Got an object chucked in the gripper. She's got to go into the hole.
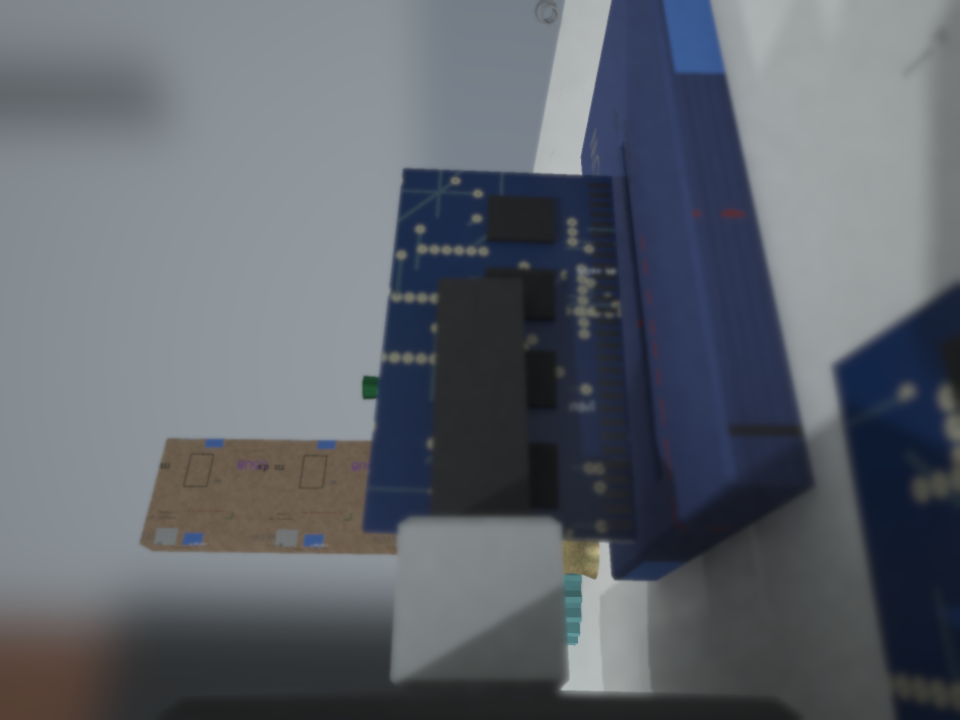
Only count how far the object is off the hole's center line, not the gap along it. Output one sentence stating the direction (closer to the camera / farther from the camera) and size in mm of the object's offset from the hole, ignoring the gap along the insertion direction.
The object is 5.9 mm closer to the camera.

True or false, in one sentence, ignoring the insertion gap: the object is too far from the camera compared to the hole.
False, it is not too far from the camera.

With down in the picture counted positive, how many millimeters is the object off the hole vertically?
7.5 mm

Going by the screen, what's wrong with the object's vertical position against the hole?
It's low
